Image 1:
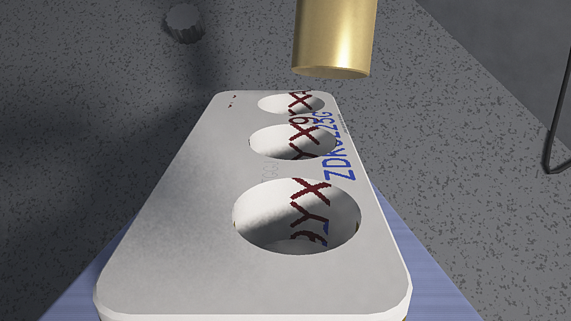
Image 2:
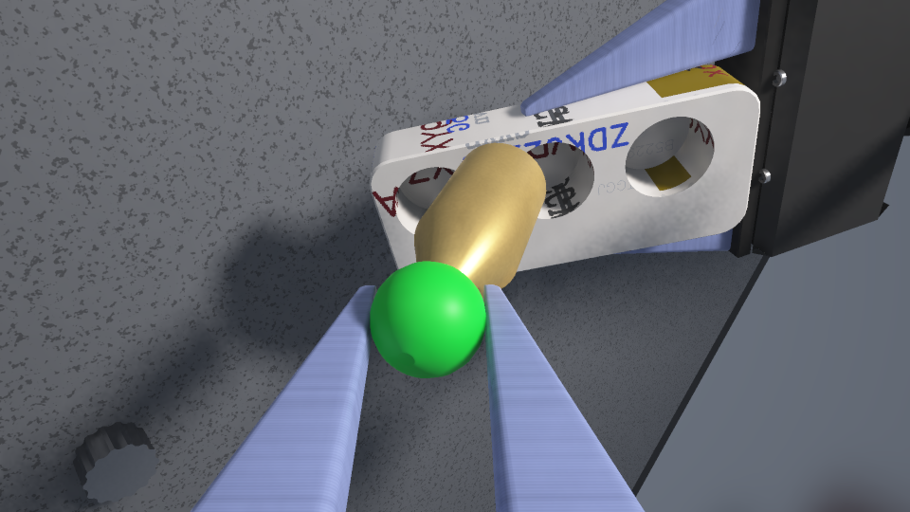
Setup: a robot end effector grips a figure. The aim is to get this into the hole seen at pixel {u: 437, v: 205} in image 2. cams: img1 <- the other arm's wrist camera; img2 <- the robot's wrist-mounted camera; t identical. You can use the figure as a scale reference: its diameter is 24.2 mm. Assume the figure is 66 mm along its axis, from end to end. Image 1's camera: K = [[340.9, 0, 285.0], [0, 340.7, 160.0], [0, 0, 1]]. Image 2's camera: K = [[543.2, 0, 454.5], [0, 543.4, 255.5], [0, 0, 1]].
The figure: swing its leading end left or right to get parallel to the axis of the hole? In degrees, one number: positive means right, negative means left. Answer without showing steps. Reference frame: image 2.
-20

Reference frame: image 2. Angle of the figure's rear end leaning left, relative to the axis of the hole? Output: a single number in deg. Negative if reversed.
20

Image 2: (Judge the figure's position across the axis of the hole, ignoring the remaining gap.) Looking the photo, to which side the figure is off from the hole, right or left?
Right

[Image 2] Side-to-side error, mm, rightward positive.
18.7 mm

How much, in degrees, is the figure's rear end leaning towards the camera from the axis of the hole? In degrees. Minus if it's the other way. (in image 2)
3

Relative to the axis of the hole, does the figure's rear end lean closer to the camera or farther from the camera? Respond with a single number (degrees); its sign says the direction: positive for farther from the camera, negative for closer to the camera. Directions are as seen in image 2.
-3

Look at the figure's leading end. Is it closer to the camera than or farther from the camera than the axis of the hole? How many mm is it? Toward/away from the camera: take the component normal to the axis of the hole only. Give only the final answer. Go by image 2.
Closer, 13.2 mm

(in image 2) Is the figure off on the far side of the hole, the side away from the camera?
No
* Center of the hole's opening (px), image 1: (291, 103)
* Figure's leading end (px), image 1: (329, 73)
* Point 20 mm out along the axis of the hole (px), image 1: (291, 49)
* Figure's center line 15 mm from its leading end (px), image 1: (334, 23)
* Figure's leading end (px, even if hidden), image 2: (501, 184)
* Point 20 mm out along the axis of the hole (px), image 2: (438, 242)
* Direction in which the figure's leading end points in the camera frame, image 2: [0.31, -0.55, 0.77]
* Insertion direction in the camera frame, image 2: [-0.04, -0.59, 0.80]
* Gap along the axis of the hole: 15.7 mm
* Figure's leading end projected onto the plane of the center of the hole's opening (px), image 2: (495, 158)
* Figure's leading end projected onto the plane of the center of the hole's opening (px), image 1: (326, 121)

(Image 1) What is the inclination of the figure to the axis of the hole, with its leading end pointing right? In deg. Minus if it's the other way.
-3

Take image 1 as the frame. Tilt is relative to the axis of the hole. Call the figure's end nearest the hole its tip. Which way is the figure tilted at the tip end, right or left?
Left

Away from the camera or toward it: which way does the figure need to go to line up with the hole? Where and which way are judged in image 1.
away

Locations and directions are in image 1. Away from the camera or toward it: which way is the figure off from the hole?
toward

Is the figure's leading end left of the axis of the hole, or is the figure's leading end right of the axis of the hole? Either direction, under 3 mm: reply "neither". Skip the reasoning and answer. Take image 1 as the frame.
Right

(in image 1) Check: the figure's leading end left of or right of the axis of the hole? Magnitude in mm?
Right, 12.9 mm
